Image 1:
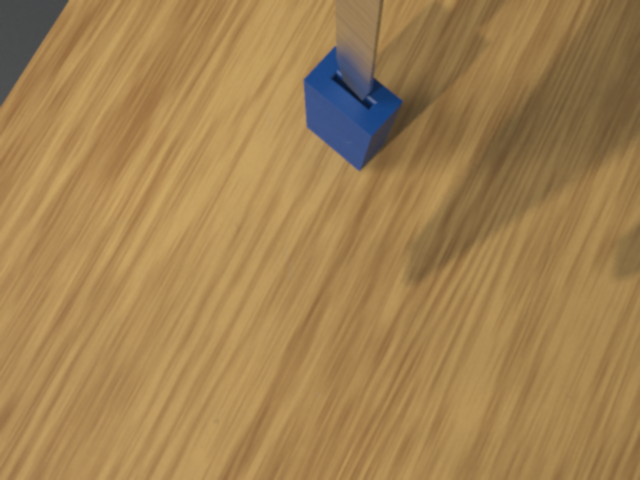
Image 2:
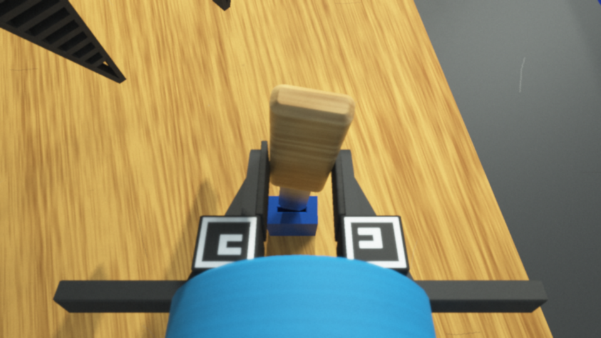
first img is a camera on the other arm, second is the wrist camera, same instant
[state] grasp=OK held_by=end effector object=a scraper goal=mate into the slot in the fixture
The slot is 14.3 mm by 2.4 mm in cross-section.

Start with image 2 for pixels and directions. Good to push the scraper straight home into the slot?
No. Swing the scraper's back end 4° to the left, pivoting on its tip. Turn it 8° anticlockwise, as seen from its back end. Then push it straight in.

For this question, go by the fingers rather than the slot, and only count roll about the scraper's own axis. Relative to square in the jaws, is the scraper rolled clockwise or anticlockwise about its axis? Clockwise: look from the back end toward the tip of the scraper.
Clockwise
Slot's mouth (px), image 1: (353, 90)
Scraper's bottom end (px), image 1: (353, 89)
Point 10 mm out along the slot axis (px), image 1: (356, 72)
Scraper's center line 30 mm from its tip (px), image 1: (356, 18)
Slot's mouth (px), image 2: (291, 209)
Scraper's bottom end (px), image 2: (291, 208)
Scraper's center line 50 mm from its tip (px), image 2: (297, 177)
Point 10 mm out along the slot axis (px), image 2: (291, 204)
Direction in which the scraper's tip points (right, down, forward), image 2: [-0.07, 0.33, 0.94]
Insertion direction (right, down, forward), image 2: [0.00, 0.32, 0.95]
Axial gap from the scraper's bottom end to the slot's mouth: 0.8 mm
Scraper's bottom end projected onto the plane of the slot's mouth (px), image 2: (291, 209)
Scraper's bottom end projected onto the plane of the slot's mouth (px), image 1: (353, 91)
